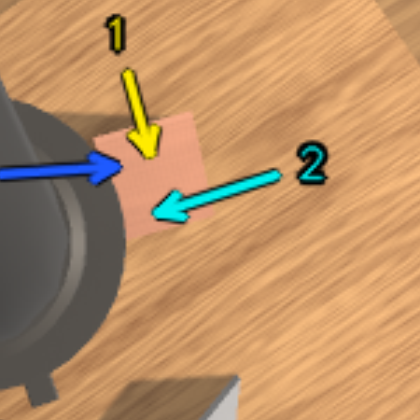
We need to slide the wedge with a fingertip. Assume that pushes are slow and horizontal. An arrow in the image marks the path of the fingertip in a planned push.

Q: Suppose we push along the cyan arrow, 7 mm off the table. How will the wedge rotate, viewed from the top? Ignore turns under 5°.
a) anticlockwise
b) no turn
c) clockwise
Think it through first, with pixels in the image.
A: The push goes from (275, 175) to (158, 212).
In the image, it goes mostly left.
The center of mass is at (151, 164).
The push's line passes below the center of mass.
Pushing left, below the center of mass, turns it clockwise.
Answer: c
